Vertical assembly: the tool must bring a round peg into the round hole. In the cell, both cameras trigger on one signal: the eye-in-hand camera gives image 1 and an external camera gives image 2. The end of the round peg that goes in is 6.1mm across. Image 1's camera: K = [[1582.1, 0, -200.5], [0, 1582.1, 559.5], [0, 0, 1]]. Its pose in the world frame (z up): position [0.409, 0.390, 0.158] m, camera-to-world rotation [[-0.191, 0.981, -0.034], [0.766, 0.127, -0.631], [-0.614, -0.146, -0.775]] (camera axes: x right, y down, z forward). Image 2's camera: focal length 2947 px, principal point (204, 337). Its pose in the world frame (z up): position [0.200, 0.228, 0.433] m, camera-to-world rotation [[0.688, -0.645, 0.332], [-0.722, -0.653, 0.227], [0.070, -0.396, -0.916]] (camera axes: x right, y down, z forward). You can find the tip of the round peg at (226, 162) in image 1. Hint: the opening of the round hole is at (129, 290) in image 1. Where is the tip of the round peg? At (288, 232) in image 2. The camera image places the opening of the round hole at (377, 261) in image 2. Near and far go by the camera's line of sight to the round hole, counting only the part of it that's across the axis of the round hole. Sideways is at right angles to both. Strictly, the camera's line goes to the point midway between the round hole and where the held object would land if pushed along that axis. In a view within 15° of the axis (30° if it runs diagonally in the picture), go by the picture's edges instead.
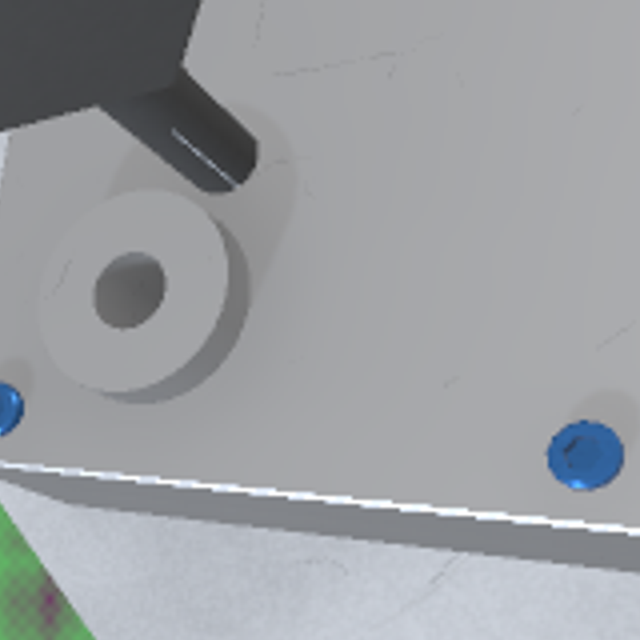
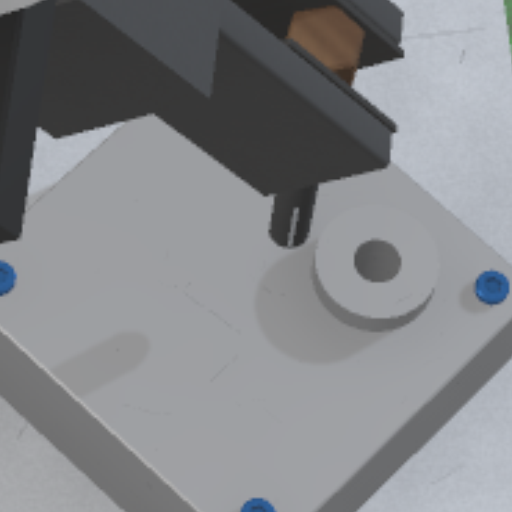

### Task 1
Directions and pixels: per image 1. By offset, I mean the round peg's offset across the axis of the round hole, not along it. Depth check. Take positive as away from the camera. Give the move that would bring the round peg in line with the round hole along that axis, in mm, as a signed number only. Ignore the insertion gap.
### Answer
+5

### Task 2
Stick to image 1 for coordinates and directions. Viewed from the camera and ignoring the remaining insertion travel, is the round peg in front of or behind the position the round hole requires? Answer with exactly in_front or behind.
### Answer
in_front
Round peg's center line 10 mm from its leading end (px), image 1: (178, 119)
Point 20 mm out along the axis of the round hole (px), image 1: (18, 222)
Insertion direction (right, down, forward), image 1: [0.61, 0.15, 0.78]
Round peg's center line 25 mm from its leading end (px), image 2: (303, 153)
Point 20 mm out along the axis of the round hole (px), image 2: (394, 203)
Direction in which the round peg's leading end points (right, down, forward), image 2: [-0.06, 0.42, 0.91]
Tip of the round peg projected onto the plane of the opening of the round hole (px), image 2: (283, 253)
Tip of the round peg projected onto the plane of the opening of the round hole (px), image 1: (260, 190)
